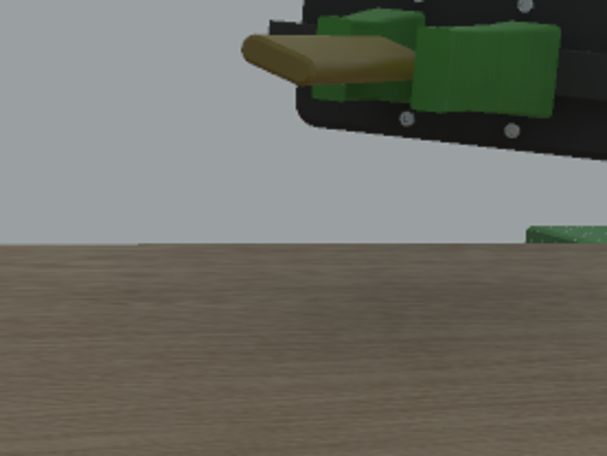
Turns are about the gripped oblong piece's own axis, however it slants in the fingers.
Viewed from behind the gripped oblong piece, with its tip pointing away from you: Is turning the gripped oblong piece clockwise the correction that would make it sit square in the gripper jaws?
Yes
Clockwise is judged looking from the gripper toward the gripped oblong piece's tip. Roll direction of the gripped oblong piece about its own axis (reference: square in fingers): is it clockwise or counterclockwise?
Counterclockwise
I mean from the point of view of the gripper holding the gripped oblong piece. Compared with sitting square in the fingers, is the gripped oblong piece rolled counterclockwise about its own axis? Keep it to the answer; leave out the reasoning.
Yes
